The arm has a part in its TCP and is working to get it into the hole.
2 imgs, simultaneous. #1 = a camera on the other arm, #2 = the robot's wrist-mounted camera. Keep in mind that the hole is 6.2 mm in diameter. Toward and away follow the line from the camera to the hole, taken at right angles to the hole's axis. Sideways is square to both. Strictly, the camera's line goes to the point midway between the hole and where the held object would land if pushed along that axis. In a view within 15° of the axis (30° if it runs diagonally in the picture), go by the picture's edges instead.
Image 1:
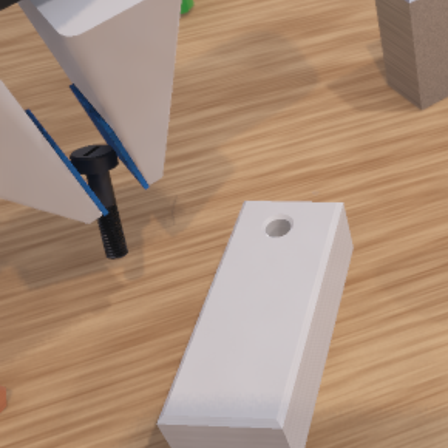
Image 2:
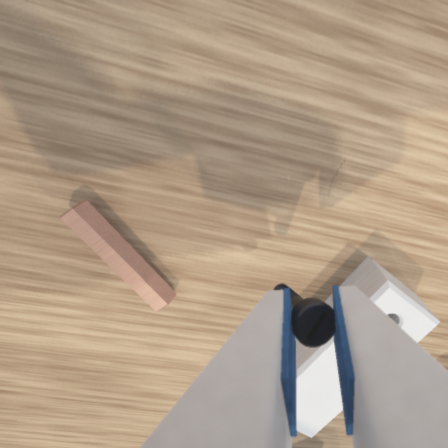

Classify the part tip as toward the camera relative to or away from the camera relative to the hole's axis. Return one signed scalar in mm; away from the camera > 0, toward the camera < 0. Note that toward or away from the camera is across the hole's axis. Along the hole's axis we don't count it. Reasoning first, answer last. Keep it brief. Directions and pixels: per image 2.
Image 2: tip at [281, 291], hole at [391, 323]
Image 1: tip at [117, 254], hole at [277, 225]
Let g be the gap along the axis, d the offset away from image 2's camera, and s the offset to the right in image 2
s ≈ -26.3 mm
In image 2 it looks -21.5 mm out along the axis: 0.69 g + 0.71 d + 0.13 s = -21.5
In image 1 it looks 4.2 mm out along the axis: 0.73 g - 0.55 d + 0.41 s = 4.2
Solving: g = 0.8 mm, d = -26.2 mm
Answer: -26.2
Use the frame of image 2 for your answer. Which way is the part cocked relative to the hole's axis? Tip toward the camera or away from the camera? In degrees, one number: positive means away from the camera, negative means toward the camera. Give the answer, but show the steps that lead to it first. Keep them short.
If it were straight, the part would be seen about 32° from end-on
It's seen about 22° from end-on
Its tail end leans 32 - 22 = 10° toward the camera, so its tip points away from the camera
Answer: 10
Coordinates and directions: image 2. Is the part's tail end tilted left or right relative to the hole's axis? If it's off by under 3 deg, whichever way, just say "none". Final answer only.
Right
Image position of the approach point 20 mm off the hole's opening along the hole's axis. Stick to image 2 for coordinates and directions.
[424, 373]
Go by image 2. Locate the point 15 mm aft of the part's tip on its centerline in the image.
[298, 308]
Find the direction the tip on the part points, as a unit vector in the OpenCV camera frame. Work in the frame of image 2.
[-0.29, -0.08, 0.95]
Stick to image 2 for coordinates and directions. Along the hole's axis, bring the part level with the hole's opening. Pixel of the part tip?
[280, 290]
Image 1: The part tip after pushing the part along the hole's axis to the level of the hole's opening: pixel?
[118, 257]
